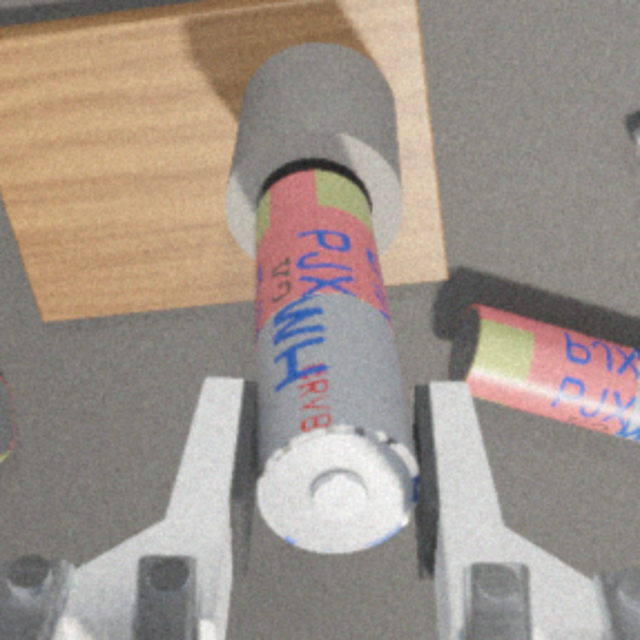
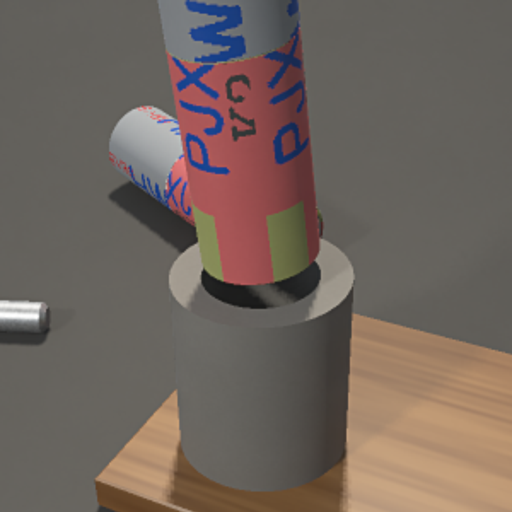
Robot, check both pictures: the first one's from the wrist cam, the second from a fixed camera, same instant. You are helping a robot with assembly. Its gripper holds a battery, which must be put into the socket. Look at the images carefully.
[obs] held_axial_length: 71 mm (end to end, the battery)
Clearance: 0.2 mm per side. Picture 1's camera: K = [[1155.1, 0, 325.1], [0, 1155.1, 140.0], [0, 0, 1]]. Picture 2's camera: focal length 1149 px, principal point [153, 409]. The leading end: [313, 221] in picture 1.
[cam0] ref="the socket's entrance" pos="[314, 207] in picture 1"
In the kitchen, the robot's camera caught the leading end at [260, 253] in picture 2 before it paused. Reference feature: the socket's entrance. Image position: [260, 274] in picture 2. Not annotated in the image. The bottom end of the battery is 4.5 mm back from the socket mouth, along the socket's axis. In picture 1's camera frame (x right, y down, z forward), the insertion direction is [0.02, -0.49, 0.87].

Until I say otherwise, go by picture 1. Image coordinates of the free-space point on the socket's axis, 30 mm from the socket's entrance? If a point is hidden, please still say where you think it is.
[308, 307]
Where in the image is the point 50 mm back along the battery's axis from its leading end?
[329, 394]
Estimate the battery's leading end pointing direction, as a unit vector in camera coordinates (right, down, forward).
[-0.06, -0.43, 0.90]
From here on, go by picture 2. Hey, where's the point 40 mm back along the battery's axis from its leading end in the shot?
[232, 33]
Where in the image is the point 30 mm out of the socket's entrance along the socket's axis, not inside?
[258, 118]
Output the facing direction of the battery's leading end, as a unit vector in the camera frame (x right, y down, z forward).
[0.17, 0.76, 0.62]
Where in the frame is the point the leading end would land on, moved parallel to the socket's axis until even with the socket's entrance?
[260, 274]
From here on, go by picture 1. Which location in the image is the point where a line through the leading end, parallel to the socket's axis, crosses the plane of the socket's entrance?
[313, 207]
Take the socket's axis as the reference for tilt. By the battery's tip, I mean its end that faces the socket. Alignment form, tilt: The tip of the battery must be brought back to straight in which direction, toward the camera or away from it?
The tip must be brought back 4° toward the camera.
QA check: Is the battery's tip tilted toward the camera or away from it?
The tip is tilted 4° away from the camera.
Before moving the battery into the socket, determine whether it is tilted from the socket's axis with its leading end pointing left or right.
Left
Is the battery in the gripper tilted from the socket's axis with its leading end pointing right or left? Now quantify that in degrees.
Left, 4°
